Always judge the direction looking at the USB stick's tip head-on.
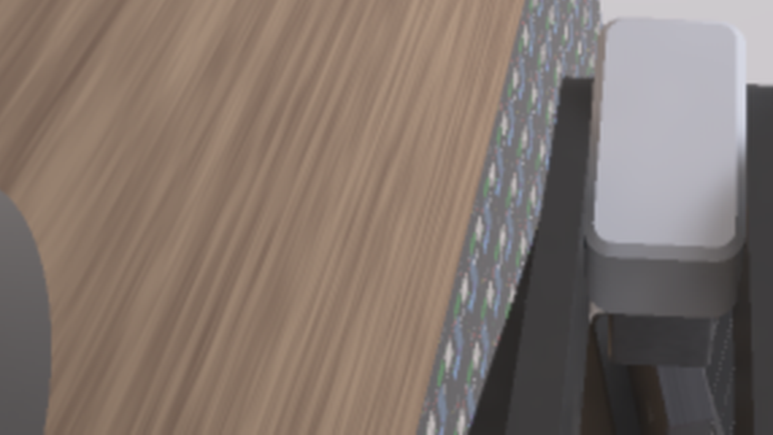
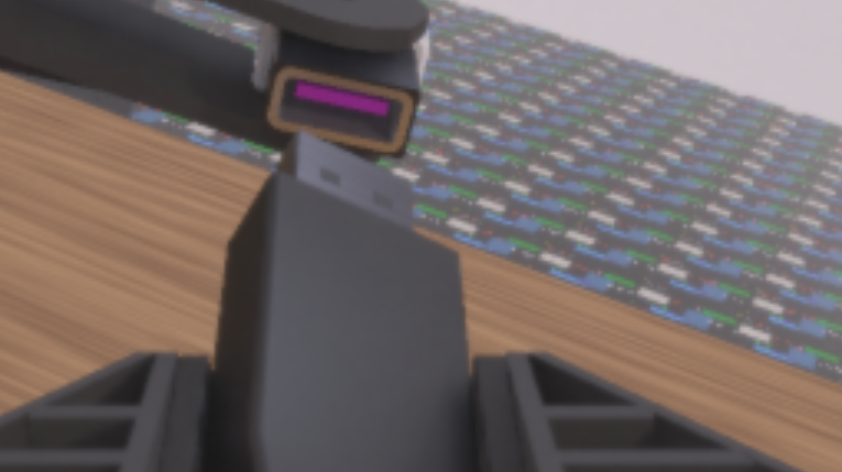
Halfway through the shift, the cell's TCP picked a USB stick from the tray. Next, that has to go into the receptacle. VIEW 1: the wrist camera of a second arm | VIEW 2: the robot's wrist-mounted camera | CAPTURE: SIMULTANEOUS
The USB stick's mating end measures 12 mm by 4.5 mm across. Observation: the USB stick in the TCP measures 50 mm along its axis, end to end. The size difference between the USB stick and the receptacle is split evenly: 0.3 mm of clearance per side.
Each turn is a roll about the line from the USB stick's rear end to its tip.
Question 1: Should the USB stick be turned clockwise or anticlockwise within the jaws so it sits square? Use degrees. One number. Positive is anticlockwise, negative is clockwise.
-28
